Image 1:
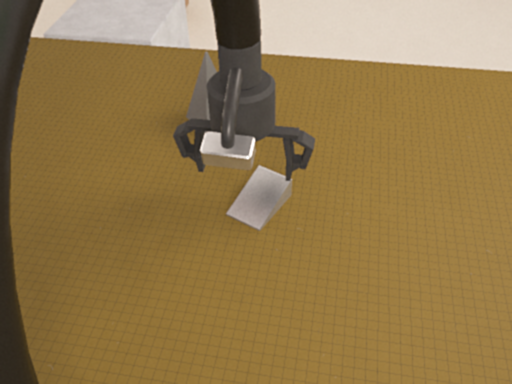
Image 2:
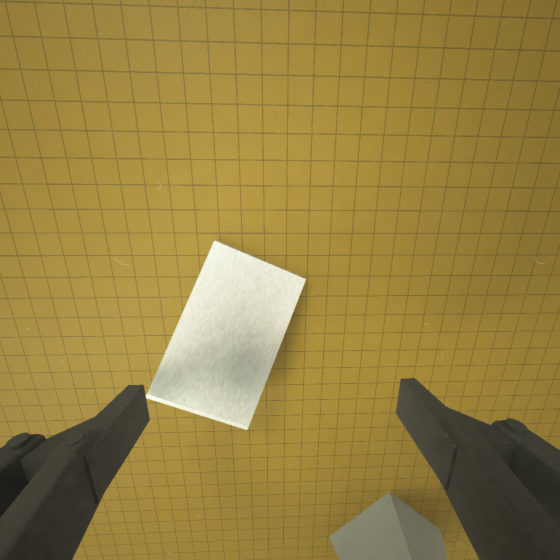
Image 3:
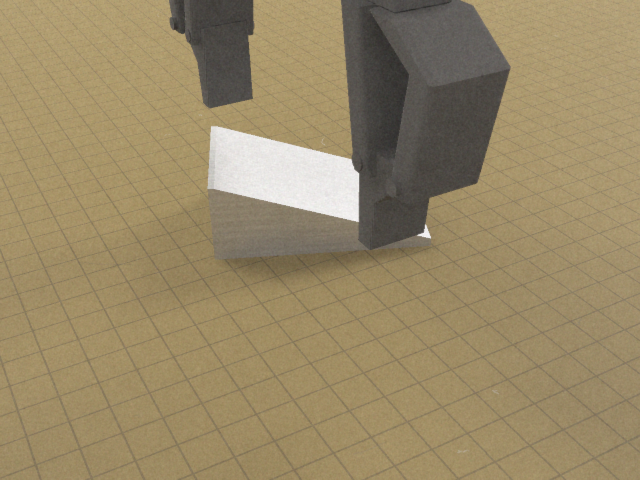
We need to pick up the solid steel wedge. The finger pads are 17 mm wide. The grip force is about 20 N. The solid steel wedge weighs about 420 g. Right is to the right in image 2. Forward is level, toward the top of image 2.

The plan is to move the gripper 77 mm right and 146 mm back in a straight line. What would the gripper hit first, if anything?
The plastic pyramid
